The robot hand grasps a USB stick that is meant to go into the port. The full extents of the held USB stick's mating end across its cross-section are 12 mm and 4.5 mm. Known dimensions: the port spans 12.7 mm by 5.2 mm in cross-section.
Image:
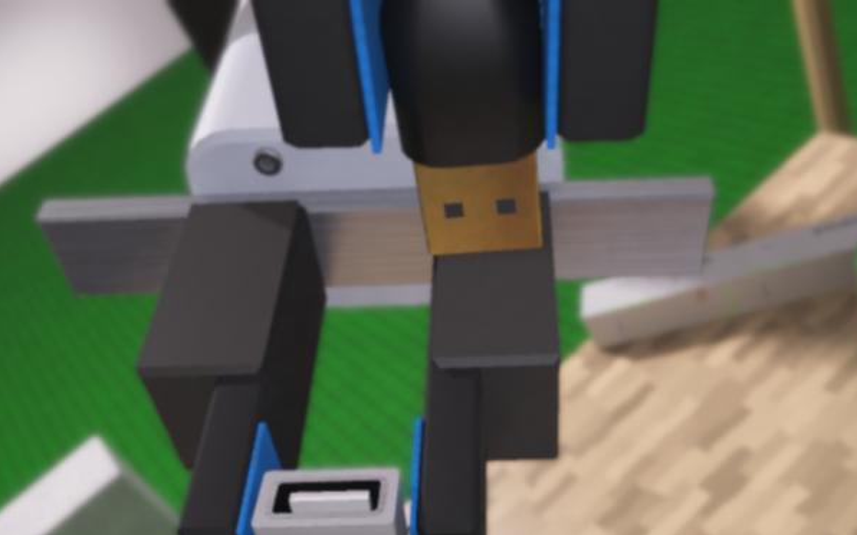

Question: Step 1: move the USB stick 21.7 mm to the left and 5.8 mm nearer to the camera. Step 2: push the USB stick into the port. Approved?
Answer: No. Tilt the USB stick's rear end 4° to the right and 8° further from the camera, pivoting on its tip. Then make that move, and slide it straight in.

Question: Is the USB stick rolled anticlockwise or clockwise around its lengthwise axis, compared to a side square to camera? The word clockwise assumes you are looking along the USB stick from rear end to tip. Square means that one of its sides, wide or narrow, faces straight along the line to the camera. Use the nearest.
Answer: Clockwise
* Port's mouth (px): (327, 496)
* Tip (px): (485, 239)
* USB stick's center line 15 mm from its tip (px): (470, 112)
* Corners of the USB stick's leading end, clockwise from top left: (430, 230), (540, 222), (542, 248), (428, 257)
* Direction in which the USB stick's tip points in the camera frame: [0.08, 0.64, 0.77]

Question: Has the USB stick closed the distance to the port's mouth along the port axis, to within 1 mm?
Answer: No
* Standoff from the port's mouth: 29.2 mm
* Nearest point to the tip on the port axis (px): (279, 294)
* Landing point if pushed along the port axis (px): (496, 439)
